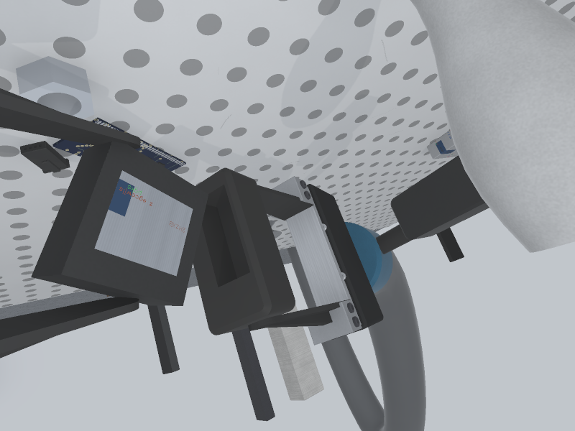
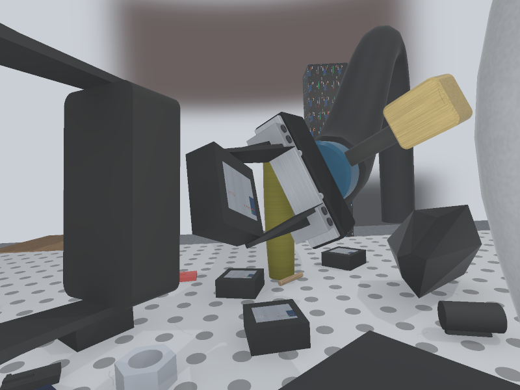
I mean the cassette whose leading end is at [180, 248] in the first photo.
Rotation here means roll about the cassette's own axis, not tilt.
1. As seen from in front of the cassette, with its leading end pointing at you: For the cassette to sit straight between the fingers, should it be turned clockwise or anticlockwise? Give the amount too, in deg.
anticlockwise, 8 degrees

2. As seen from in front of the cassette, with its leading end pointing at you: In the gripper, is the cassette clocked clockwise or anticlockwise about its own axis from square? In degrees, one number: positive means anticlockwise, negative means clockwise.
-8

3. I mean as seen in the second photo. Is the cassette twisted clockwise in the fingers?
yes

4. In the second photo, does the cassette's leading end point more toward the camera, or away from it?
toward
